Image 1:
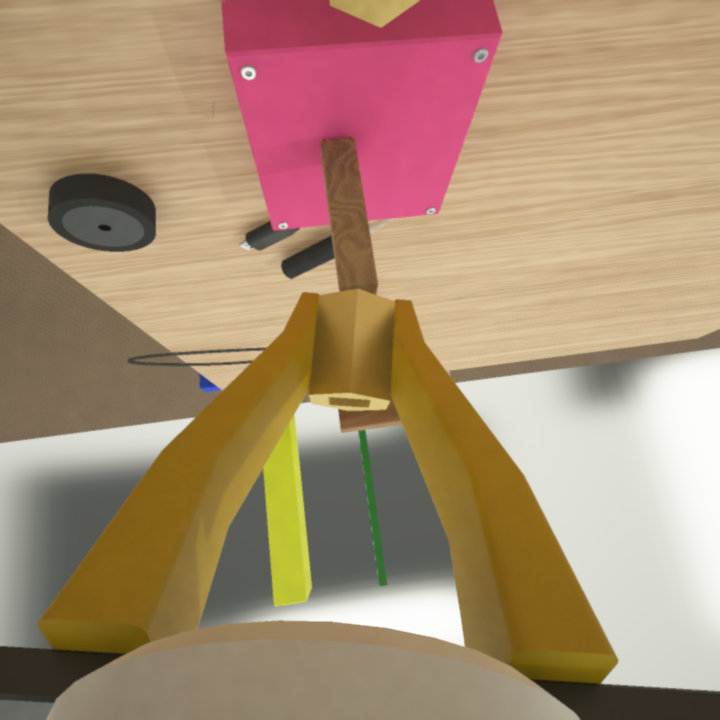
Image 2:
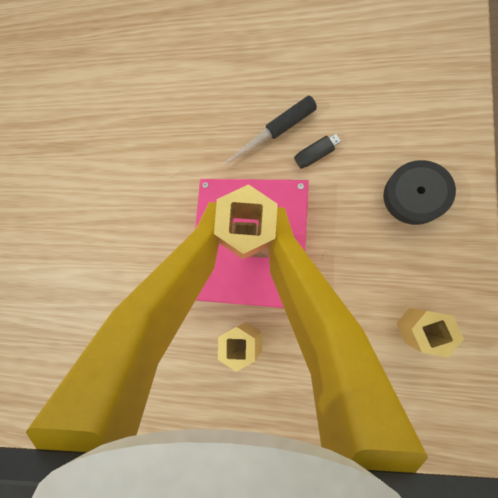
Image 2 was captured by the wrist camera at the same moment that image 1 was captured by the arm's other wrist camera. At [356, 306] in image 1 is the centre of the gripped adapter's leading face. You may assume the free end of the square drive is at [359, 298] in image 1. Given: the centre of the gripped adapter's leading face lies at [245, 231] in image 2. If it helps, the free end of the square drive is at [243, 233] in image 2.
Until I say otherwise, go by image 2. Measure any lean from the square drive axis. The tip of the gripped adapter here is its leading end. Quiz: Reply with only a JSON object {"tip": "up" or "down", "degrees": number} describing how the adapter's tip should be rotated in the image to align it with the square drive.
{"tip": "down", "degrees": 1.8}

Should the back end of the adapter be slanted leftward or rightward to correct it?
It should be slanted leftward.

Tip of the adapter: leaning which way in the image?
Left

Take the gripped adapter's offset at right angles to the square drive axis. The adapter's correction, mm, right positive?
-1.5 mm

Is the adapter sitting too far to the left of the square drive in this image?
No
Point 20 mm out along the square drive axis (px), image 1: [367, 354]
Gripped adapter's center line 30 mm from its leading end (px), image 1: [349, 392]
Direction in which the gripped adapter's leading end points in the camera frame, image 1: [0.07, -0.95, 0.29]
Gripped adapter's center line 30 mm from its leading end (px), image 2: [245, 220]
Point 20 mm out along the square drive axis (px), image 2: [234, 225]
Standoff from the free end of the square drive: 2.7 mm
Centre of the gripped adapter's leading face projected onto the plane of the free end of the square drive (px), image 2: [246, 232]
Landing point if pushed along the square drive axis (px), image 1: [355, 299]
